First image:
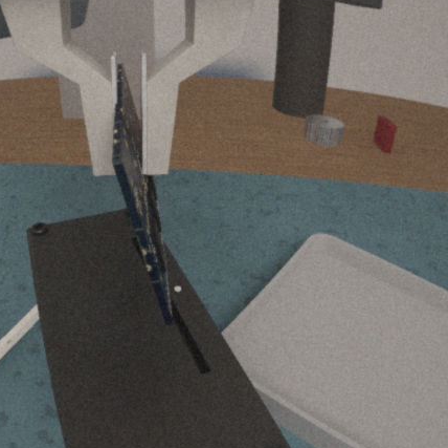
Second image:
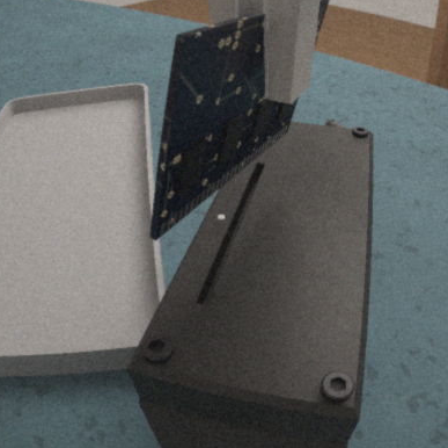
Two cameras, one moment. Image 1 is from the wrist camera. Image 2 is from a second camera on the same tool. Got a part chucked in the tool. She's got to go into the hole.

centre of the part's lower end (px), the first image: [160, 239]
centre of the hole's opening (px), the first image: [164, 292]
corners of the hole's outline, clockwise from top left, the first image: [130, 237], [137, 235], [211, 370], [201, 373]
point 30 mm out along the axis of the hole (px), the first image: [165, 209]
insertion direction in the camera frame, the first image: [0.04, 0.83, 0.56]
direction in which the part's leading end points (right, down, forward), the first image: [0.26, 0.76, 0.59]
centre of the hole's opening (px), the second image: [236, 220]
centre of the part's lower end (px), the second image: [231, 175]
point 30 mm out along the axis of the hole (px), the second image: [234, 125]
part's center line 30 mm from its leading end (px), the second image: [260, 67]
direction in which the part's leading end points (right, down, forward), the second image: [-0.24, 0.81, 0.54]
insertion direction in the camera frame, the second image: [-0.02, 0.86, 0.51]
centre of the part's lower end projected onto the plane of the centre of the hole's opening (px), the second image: [233, 228]
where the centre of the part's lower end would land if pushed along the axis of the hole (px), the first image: [159, 285]

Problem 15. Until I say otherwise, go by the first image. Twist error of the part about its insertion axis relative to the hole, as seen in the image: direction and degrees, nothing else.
clockwise 17°

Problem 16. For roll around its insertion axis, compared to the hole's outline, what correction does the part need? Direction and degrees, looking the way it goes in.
Counterclockwise 17°

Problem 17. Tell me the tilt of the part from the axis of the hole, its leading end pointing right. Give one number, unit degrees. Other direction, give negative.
12

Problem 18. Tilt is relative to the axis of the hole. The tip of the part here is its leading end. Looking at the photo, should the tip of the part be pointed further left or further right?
It should be pointed further left.

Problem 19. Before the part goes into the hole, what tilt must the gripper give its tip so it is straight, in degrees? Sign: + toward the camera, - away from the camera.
+4°

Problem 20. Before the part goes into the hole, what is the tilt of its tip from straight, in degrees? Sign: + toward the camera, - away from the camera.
-4°

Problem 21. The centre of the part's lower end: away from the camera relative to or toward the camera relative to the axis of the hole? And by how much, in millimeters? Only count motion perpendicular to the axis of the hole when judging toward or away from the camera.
away, 3.4 mm

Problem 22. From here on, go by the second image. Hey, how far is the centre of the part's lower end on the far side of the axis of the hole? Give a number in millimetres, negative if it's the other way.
-3.5
